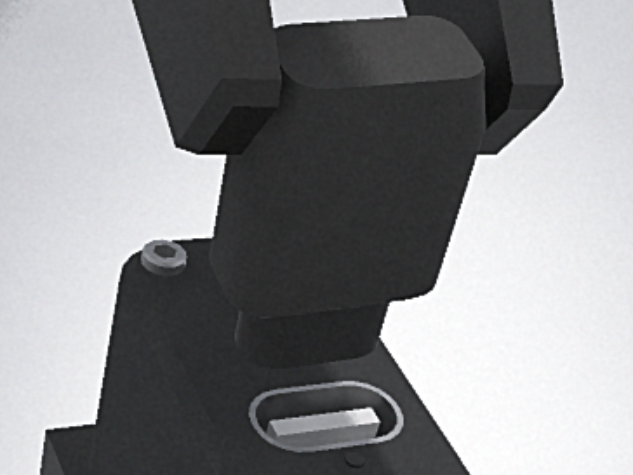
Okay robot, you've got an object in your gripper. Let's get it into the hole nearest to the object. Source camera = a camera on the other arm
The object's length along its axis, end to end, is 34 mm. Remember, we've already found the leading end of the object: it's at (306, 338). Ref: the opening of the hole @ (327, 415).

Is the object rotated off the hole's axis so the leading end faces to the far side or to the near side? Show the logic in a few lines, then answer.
Leading end at (306, 338)
30 mm back along its center line: (367, 88)
If it were straight, that would be at (380, 74)
The difference has a component of 16.0 px to the near side
At about 5.48 px/mm, that's 16.0 / 5.48 = 2.9 mm
Its tail end leans asin(2.9 / 30) = 6° that way, so its leading end points to the far side
Final answer: Far side
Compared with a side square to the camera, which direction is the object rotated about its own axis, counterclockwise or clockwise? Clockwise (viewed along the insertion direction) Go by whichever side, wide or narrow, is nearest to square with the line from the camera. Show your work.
Across its leading end, its midline runs from (237, 348) to (374, 329)
Square to the camera, that would run from (234, 321) to (379, 356)
So it's rolled about 30° counterclockwise
Final answer: Counterclockwise
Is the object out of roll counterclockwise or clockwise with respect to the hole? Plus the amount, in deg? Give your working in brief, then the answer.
Across its leading end, its midline runs from (237, 348) to (374, 329)
Matched to the hole, that would run from (238, 350) to (373, 327)
So it's rolled about 2° clockwise
Final answer: 2 deg clockwise
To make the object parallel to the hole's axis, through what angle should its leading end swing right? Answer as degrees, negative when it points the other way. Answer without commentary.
-1
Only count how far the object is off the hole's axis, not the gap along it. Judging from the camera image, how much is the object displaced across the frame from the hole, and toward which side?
4.2 mm toward the left
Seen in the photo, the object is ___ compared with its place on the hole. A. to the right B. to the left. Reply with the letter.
B
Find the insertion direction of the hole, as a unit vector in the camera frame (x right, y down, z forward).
[-0.19, 0.72, 0.66]
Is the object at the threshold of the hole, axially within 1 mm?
No
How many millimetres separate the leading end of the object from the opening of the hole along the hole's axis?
9.5 mm
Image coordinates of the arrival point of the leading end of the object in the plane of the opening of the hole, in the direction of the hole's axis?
(287, 408)
